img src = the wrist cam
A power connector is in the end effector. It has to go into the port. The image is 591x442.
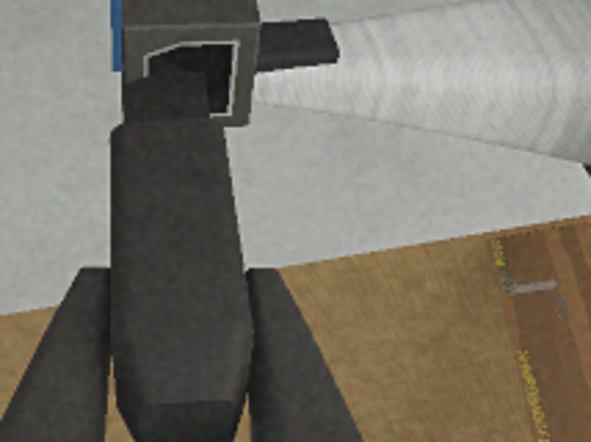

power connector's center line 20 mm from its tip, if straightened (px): (172, 237)
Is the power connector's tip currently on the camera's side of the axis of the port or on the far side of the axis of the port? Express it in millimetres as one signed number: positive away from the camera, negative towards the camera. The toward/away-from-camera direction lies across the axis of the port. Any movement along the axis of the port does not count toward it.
+4.0
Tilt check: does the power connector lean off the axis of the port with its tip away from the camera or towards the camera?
away
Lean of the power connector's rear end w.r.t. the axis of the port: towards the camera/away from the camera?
towards
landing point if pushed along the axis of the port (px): (163, 103)
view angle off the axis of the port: 48 degrees
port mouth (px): (189, 80)
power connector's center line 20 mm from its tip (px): (172, 233)
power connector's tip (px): (163, 106)
